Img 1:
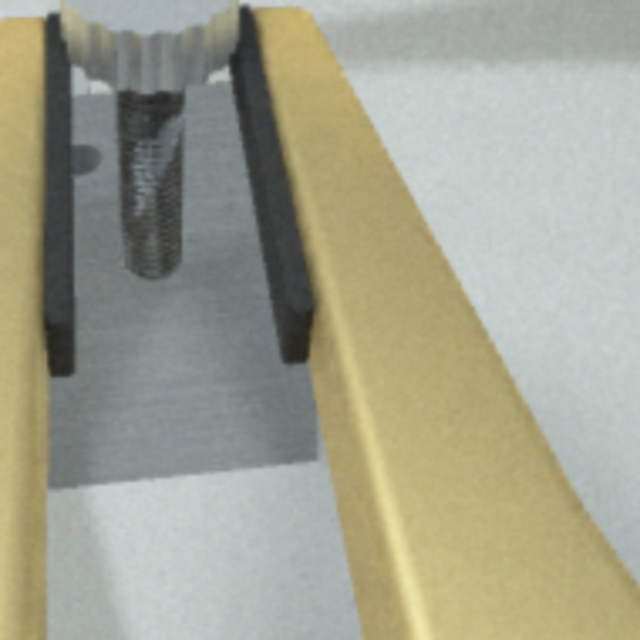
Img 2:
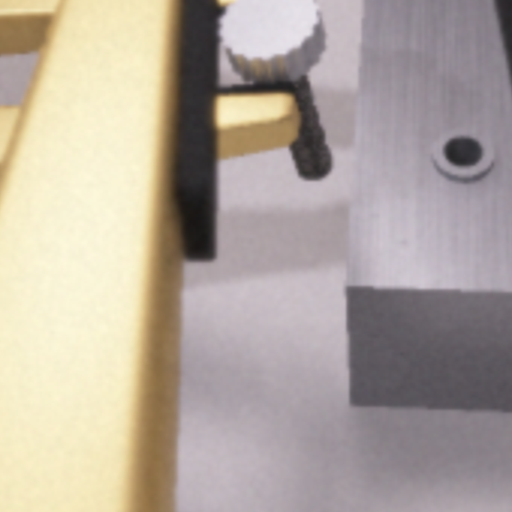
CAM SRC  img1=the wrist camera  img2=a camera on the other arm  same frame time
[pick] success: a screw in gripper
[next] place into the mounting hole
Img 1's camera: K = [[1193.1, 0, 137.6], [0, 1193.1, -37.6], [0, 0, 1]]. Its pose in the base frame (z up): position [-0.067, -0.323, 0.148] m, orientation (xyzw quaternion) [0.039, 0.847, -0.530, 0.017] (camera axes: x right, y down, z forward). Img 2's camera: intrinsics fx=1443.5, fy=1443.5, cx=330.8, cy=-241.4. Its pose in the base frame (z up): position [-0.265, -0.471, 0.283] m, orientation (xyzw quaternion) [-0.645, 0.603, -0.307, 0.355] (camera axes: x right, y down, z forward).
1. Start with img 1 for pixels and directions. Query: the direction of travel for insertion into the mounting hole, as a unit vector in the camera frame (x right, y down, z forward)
[0.07, 0.90, 0.44]

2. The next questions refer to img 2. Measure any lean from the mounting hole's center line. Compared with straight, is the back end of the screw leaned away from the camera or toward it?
Toward the camera

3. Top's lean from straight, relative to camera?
2° toward the camera.

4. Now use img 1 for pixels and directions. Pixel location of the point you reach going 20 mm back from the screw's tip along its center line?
[150, 143]

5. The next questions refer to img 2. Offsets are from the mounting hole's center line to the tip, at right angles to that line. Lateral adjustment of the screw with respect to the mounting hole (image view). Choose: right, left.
Right

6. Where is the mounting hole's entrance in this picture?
[463, 151]

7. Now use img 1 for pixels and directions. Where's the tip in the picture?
[151, 258]

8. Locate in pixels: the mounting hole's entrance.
[75, 160]

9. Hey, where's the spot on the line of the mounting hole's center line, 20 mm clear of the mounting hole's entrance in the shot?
[62, 45]

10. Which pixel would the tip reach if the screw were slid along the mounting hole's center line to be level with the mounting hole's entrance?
[153, 290]

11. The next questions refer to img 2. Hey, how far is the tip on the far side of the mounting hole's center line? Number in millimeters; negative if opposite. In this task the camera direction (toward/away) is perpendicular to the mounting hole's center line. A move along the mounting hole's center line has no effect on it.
-8

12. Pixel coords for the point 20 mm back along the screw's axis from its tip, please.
[295, 102]

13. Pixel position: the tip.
[315, 166]

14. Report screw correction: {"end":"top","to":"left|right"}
{"end":"top","to":"right"}

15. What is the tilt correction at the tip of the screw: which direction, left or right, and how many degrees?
Left, 9°

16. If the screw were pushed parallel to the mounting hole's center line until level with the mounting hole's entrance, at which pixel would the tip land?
[316, 183]

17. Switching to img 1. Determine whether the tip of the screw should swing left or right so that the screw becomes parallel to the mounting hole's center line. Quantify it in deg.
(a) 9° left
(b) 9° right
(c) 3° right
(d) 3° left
c
